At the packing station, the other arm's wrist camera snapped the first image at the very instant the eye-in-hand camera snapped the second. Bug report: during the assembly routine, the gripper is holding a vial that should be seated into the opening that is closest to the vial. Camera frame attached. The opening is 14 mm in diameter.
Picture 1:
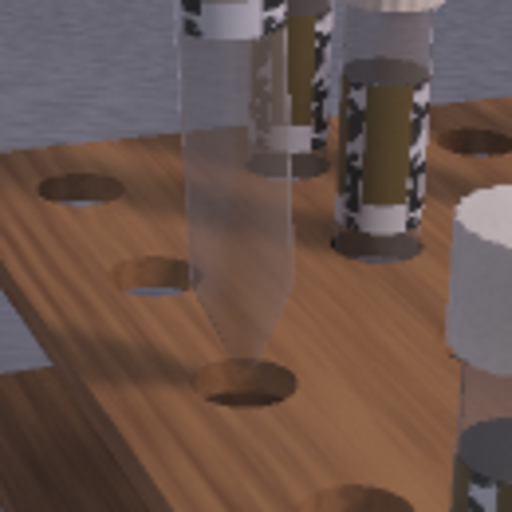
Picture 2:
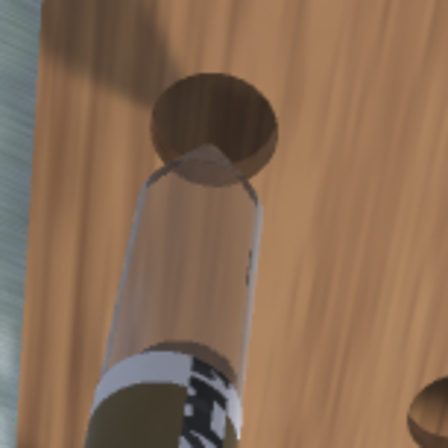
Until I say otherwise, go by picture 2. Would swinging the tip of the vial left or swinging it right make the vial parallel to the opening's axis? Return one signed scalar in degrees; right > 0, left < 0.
-3.8
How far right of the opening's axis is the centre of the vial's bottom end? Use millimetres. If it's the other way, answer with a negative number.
-0.5
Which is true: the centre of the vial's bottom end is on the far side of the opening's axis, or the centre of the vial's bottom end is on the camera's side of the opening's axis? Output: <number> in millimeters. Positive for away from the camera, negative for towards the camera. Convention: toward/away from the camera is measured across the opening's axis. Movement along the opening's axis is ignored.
1.3
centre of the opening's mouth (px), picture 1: (244, 382)
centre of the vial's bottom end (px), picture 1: (245, 362)
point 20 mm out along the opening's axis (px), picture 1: (247, 240)
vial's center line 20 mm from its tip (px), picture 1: (239, 219)
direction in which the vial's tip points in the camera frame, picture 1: [0.00, 0.88, 0.48]
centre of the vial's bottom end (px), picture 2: (209, 158)
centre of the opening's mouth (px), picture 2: (214, 131)
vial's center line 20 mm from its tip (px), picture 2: (192, 257)
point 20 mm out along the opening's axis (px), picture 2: (212, 226)
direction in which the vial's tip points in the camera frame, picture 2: [-0.05, -0.65, 0.76]
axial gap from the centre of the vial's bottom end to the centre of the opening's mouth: 3.7 mm
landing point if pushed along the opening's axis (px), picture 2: (209, 141)
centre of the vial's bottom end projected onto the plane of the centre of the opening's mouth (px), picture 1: (245, 387)
